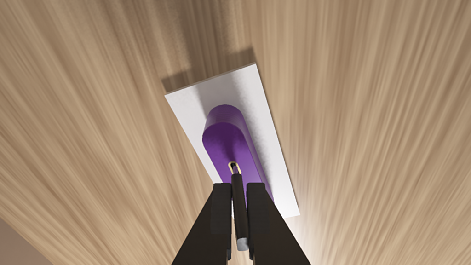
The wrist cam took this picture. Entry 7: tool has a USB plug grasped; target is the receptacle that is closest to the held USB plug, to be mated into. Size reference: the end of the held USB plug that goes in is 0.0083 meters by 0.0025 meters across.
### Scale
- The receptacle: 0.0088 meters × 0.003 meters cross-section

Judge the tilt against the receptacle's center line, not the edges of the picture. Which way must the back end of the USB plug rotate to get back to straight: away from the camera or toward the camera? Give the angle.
Toward the camera, 5.8°
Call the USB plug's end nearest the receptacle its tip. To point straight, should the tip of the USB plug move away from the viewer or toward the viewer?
away
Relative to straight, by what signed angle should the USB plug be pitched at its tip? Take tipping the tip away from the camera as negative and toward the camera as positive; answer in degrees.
-5.8°
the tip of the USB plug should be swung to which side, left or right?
right
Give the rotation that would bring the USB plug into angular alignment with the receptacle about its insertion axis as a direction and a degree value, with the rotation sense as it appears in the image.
anticlockwise 18.6 deg
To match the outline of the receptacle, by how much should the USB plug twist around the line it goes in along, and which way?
Anticlockwise, 18.6°.
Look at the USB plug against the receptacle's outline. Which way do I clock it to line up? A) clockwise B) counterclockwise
B
